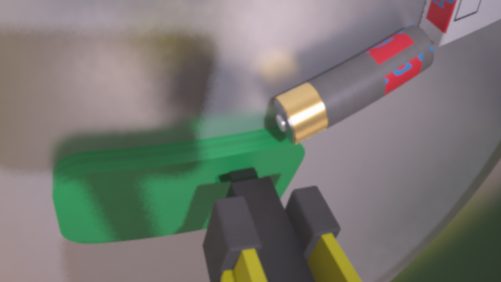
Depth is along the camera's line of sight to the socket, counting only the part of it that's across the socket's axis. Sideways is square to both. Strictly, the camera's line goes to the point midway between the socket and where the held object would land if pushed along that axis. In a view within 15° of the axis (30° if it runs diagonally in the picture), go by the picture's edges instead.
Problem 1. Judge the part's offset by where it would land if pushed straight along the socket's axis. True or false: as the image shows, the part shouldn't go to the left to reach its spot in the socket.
False
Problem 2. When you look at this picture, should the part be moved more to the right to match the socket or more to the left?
left
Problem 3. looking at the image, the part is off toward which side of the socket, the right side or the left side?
the right side
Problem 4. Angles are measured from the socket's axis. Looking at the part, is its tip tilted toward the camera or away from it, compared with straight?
away
